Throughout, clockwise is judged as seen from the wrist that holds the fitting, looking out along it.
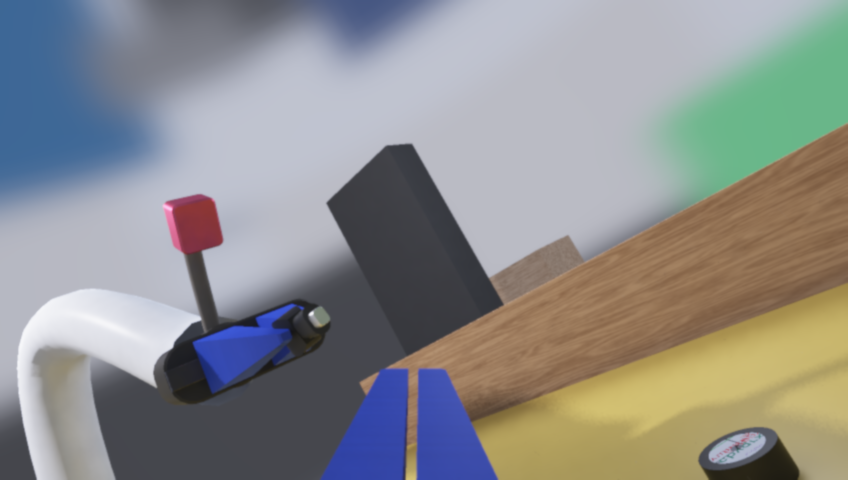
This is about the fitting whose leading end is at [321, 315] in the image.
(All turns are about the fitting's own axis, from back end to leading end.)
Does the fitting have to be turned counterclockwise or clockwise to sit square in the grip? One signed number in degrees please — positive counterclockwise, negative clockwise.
15
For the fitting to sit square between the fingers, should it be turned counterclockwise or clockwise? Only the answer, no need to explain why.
Counterclockwise
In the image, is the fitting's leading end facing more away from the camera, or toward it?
Toward
